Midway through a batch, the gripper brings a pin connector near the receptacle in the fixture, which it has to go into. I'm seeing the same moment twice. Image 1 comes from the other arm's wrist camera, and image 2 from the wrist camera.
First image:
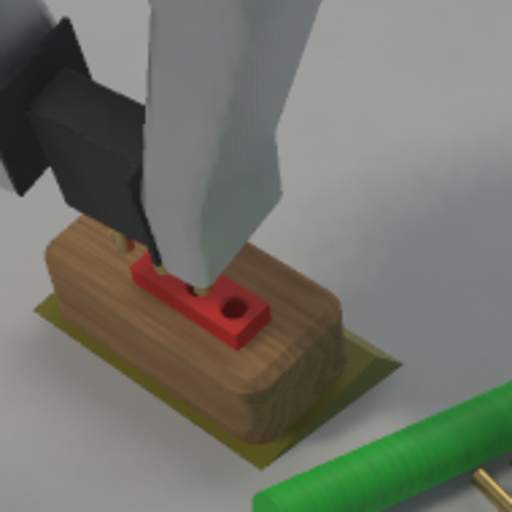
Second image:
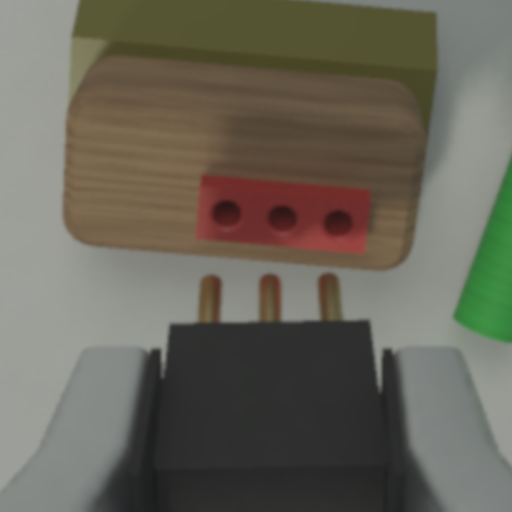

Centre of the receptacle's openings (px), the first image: (198, 285)
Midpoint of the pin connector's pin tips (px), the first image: (163, 266)
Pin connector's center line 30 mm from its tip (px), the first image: (123, 154)
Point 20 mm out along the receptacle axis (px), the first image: (181, 203)
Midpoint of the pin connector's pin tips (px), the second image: (269, 282)
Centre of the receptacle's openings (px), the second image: (282, 220)
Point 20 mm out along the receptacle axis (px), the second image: (279, 290)
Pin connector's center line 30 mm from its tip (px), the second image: (271, 439)
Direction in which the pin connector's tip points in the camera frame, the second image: [-0.03, -0.42, 0.91]
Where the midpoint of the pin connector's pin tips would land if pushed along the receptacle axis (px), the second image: (271, 252)
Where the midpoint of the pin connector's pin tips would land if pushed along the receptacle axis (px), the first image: (171, 301)
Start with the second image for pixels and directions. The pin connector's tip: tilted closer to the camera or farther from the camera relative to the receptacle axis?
Closer
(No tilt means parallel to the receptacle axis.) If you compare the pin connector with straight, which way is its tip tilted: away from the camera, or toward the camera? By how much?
Toward the camera, 7 degrees
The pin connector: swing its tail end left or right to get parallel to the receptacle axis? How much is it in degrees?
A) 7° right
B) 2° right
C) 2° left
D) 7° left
C
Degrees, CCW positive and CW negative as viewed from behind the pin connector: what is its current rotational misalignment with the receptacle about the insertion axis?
6°
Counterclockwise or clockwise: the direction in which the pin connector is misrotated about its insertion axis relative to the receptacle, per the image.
counterclockwise
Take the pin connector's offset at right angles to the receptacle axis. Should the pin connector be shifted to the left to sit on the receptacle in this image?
No
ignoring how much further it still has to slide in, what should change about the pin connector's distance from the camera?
make it closer
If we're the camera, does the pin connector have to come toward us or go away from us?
toward us
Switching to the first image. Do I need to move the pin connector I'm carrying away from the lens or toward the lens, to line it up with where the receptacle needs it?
I need to move it away from the lens.
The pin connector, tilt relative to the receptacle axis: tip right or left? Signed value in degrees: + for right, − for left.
4
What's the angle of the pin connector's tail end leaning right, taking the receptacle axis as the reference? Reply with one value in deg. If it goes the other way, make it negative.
-4
